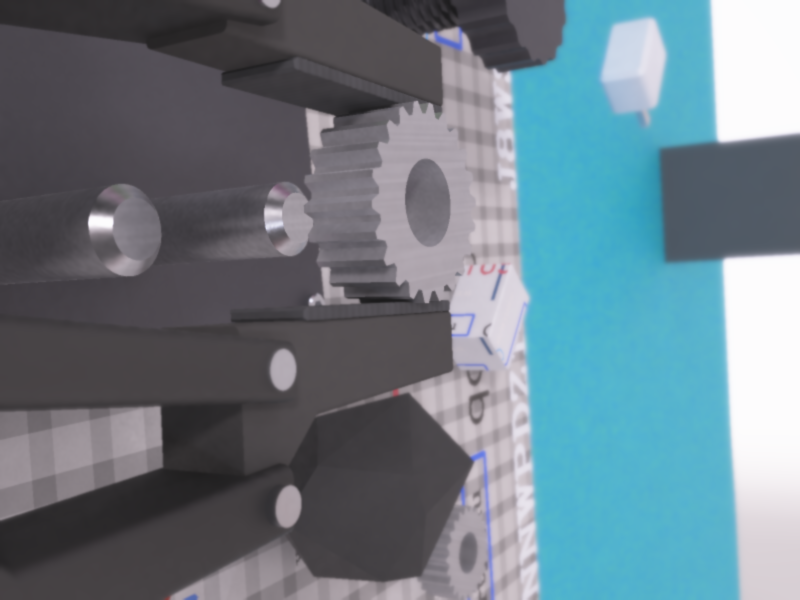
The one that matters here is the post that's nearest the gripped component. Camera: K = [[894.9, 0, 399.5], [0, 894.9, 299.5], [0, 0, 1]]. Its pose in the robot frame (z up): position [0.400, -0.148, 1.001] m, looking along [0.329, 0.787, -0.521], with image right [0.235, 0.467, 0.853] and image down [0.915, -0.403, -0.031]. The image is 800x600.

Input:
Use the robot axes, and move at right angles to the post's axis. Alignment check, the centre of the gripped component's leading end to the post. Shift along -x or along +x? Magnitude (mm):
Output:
1.7 mm +x
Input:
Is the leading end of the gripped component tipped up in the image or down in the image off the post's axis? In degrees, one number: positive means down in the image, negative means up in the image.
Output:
-1
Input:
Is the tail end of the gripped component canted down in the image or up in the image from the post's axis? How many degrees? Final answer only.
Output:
1° down
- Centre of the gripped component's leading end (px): (364, 207)
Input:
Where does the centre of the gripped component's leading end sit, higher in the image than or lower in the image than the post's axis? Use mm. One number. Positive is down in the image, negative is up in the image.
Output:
-0.6
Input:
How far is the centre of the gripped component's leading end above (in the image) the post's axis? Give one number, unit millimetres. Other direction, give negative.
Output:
0.6
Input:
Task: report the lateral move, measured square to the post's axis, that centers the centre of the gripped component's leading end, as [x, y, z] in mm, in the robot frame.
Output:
[1.7, 3.8, 0.0]
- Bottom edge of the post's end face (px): (300, 242)
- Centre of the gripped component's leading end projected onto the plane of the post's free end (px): (281, 215)
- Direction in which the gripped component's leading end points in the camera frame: [-0.84, 0.00, 0.54]
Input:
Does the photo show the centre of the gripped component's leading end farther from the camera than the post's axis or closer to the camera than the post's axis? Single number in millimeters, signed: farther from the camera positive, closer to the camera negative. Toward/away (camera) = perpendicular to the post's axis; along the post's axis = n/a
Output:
-4.1
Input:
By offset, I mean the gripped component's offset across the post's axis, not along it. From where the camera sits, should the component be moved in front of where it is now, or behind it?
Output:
behind
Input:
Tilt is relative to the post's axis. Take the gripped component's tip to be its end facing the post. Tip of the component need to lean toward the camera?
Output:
Yes
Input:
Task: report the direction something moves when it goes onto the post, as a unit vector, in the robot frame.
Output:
[0.00, 0.00, -1.00]
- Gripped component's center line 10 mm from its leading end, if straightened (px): (420, 201)
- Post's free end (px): (297, 217)
